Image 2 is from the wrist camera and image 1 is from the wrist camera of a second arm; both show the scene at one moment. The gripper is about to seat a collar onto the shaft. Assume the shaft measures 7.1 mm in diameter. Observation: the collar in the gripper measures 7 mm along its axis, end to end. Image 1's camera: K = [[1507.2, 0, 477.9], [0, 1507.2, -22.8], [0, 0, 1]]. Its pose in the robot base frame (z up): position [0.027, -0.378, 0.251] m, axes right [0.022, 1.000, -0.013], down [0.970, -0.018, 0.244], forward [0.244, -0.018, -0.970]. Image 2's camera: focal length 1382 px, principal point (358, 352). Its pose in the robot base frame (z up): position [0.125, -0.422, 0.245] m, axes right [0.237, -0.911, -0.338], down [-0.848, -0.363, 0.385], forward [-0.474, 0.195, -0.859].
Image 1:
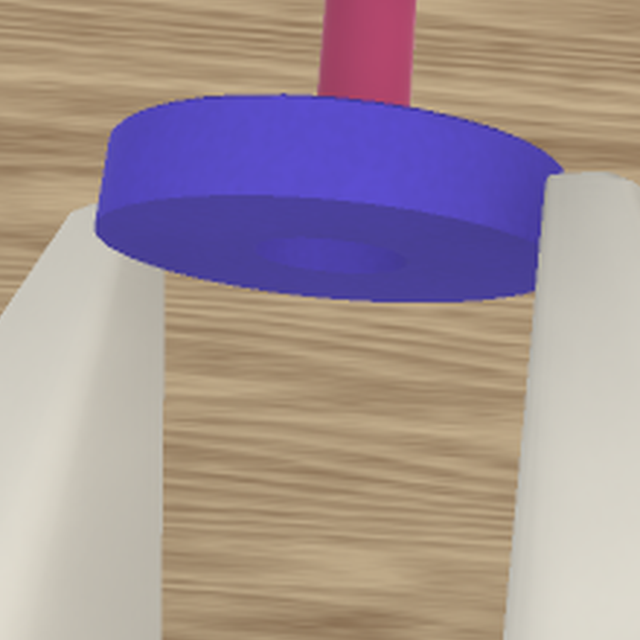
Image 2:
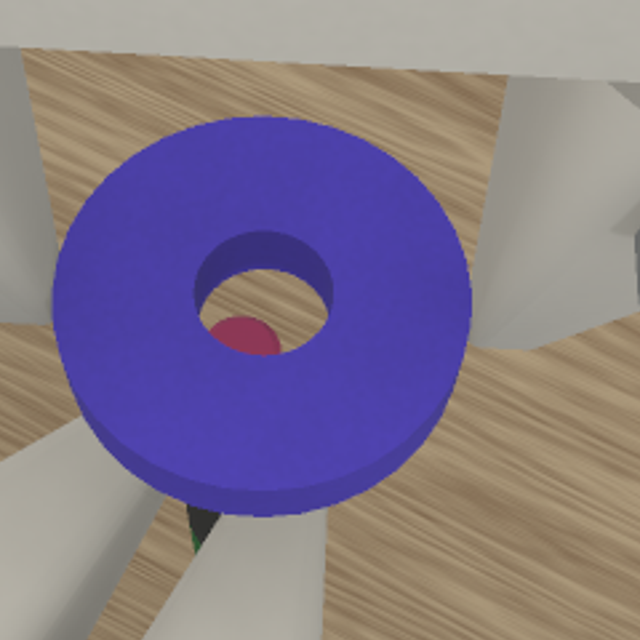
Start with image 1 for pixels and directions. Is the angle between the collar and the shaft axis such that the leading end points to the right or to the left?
right

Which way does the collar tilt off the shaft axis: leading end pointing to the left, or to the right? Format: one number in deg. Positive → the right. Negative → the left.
2

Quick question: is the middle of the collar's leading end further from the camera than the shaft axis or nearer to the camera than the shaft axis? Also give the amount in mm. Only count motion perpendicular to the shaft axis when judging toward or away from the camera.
further, 1.8 mm

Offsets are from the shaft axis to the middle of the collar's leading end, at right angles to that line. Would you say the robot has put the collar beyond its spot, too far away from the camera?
Yes

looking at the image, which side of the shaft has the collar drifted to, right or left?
left

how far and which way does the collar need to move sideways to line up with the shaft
1.3 mm right

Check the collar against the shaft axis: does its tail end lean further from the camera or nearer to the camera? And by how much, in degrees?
nearer, 1 deg

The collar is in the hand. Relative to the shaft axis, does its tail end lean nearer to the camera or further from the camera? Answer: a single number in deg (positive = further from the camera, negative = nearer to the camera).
-1
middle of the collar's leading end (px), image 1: (340, 165)
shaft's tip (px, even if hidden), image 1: (361, 132)
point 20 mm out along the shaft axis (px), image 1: (341, 408)
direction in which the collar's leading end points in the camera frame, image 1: [0.07, -0.92, 0.39]
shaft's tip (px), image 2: (240, 347)
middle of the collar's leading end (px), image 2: (264, 328)
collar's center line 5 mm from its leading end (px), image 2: (264, 302)
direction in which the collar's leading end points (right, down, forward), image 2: [-0.06, 0.42, 0.91]
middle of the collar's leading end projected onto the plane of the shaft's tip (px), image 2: (264, 339)
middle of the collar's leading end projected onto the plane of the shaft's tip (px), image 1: (343, 137)

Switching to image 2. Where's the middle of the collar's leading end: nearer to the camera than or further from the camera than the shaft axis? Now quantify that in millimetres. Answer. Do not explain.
further, 0.6 mm
